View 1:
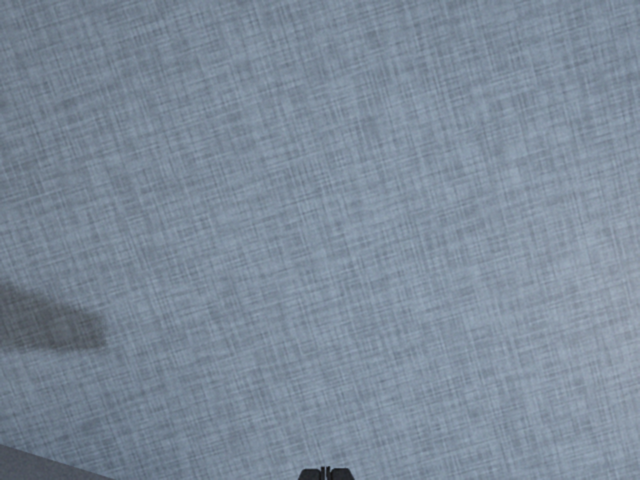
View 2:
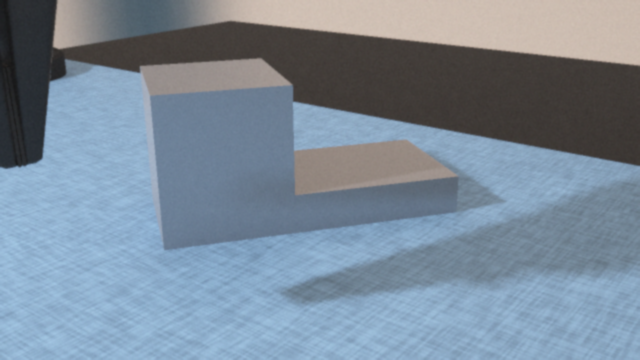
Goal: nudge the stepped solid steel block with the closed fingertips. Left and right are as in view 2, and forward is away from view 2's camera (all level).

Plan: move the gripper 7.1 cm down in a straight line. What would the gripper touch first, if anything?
The table
